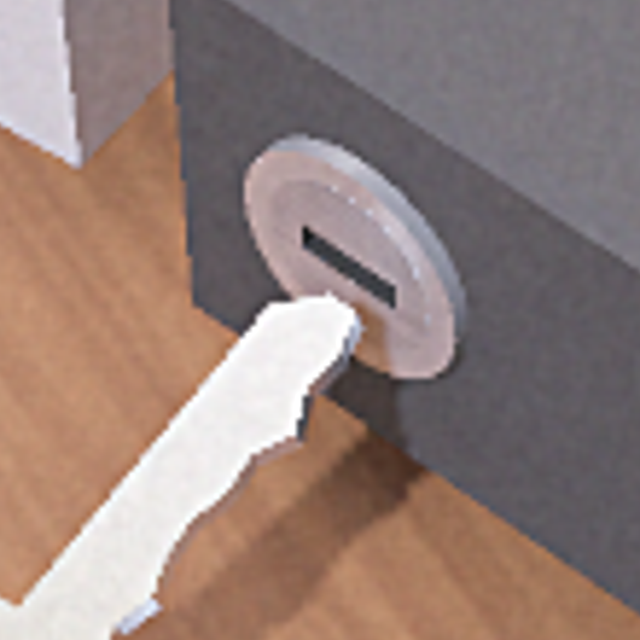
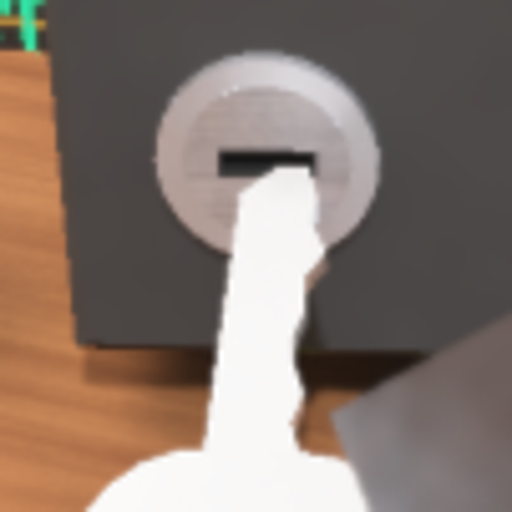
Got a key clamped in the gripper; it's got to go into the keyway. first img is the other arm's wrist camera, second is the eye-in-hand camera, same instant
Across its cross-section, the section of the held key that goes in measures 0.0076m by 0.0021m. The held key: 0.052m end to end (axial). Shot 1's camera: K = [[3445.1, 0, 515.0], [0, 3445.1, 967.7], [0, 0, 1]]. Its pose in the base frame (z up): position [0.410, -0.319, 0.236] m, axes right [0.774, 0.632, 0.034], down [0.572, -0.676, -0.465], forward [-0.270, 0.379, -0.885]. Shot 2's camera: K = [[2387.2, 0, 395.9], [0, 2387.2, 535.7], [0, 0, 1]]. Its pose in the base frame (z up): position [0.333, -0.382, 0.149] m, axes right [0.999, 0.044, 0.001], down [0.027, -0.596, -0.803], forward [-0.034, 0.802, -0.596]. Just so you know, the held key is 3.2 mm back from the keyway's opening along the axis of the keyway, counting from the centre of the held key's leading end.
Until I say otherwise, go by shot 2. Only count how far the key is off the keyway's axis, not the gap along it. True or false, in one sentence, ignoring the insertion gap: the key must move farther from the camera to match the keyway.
True, it must move farther from the camera.

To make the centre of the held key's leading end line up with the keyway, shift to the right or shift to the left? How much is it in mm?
2 mm left

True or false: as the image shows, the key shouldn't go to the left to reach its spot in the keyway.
False

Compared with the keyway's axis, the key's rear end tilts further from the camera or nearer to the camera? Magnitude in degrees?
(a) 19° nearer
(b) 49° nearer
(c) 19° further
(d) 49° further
c

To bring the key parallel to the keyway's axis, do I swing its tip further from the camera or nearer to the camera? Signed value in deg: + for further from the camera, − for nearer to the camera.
19

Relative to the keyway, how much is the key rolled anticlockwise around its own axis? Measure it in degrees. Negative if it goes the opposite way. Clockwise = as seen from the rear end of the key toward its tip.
0
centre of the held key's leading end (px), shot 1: (345, 310)
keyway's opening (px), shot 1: (348, 266)
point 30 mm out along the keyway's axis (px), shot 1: (33, 557)
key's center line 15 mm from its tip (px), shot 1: (197, 489)
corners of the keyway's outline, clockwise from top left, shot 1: (302, 223), (395, 286), (395, 310), (302, 247)
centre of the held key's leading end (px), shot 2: (294, 177)
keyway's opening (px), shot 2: (267, 163)
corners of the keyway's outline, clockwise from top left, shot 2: (217, 148), (316, 151), (316, 178), (218, 176)
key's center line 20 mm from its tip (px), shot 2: (269, 375)
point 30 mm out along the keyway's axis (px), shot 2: (229, 363)
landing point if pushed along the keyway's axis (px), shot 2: (297, 158)
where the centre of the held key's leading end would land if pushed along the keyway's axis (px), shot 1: (377, 281)

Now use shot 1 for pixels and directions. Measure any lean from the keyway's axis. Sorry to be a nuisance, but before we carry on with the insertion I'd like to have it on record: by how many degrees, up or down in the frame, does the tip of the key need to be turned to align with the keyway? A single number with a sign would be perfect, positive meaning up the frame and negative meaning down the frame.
-7°

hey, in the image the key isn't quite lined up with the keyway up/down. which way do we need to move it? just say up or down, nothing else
up
